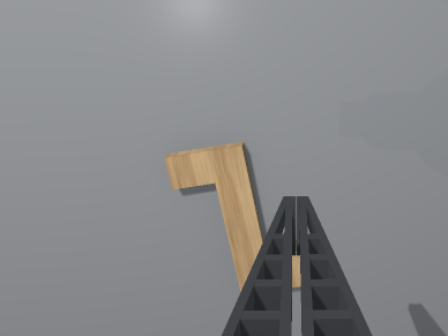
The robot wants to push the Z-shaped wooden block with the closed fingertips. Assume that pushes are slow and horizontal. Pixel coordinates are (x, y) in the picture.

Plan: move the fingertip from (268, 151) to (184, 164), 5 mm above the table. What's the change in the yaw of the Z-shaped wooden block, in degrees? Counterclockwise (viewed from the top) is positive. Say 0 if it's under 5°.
30
